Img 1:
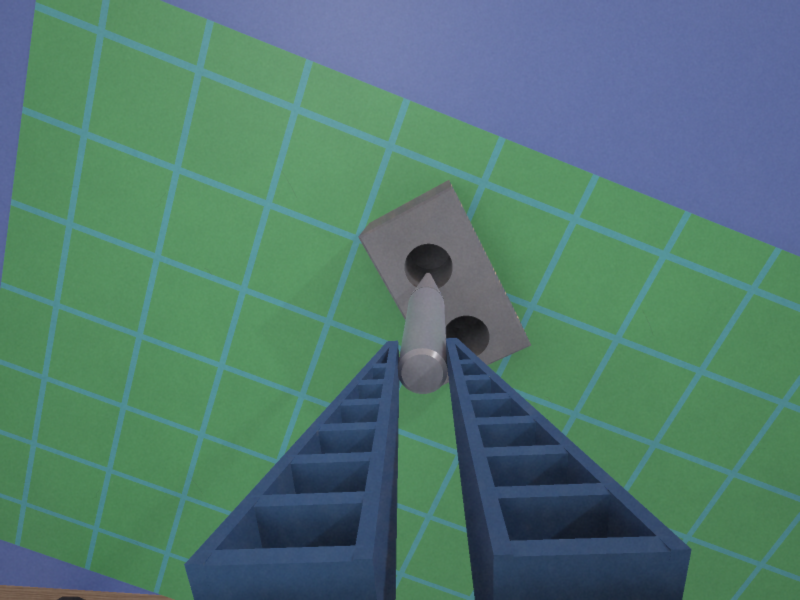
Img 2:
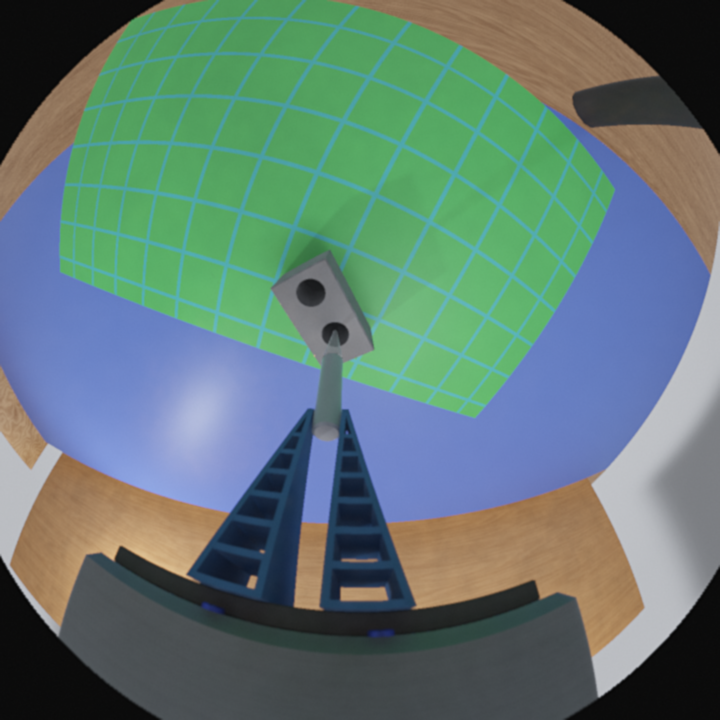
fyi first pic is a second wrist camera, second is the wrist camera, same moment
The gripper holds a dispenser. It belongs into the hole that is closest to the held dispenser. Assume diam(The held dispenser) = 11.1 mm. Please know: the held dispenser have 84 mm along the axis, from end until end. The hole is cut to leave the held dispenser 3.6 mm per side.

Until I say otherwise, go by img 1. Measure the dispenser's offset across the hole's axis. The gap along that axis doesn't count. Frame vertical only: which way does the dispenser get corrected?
Toward the top
